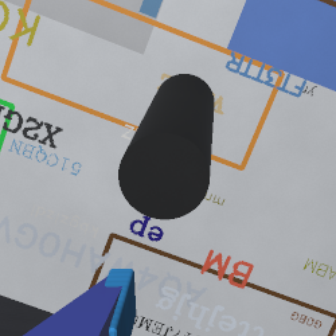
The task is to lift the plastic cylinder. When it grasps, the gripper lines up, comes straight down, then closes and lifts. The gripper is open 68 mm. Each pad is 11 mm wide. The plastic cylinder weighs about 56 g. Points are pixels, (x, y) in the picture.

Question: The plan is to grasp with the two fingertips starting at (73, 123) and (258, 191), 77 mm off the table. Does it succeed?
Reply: Yes.
